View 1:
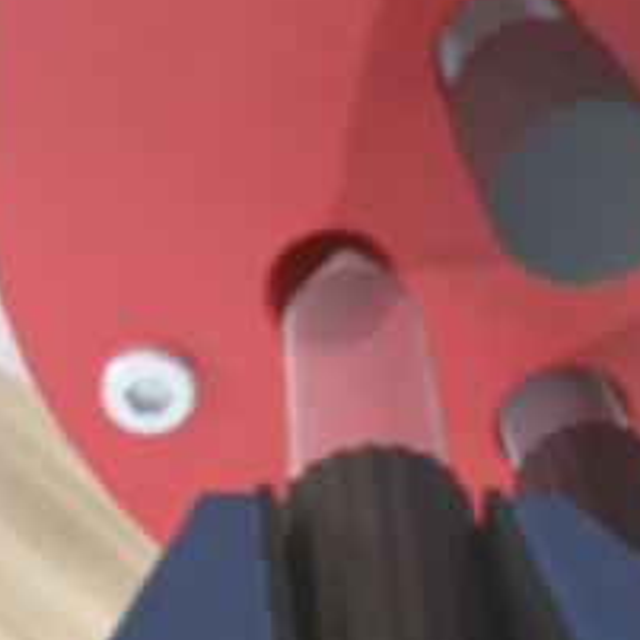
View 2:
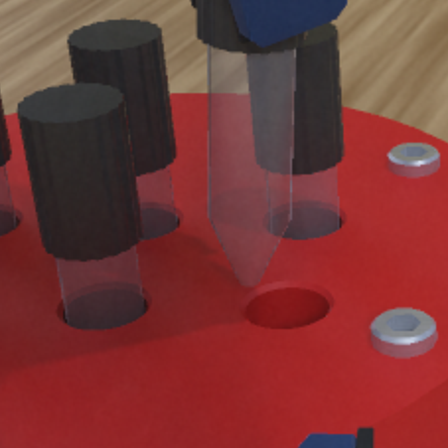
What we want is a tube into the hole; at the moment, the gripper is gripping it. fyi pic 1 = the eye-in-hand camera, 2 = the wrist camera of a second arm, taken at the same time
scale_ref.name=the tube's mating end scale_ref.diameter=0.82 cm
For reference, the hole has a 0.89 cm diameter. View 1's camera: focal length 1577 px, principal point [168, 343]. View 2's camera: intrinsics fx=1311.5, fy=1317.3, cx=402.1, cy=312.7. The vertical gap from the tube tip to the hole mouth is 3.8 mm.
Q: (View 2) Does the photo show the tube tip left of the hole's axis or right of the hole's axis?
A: left
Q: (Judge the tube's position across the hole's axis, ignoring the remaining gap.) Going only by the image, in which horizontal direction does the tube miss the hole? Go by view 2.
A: Leftward
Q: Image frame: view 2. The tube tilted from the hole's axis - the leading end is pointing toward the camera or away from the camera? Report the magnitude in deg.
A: toward, 0.7°
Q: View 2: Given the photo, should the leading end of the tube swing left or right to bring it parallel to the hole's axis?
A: right
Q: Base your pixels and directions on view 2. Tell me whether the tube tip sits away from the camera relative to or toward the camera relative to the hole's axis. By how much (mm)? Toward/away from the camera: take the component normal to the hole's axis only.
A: toward, 1.2 mm
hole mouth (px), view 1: [334, 293]
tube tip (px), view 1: [346, 264]
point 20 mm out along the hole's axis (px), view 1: [362, 447]
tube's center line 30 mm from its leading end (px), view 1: [379, 576]
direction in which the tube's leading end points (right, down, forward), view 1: [0.04, -0.55, 0.84]
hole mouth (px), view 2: [286, 304]
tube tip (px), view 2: [249, 281]
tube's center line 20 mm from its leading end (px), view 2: [251, 96]
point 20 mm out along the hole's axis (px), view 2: [272, 127]
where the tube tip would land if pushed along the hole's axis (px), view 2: [252, 313]
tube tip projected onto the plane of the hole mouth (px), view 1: [341, 240]
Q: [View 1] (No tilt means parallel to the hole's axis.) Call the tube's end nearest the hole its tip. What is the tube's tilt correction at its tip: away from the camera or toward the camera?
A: The tip needs 5.0° away from the camera.
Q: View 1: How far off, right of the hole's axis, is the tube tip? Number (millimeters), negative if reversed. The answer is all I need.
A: 1.1
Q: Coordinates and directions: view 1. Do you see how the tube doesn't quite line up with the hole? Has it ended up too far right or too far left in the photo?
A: It's ended up too far right.
